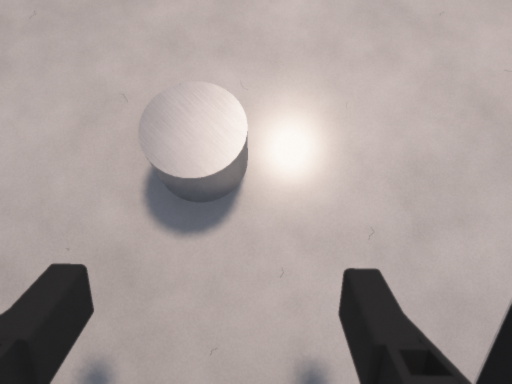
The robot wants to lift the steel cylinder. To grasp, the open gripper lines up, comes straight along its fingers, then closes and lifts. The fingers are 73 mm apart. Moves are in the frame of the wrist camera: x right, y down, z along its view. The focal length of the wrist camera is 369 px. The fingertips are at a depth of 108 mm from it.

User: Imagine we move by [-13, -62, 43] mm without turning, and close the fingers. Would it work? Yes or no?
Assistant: Yes
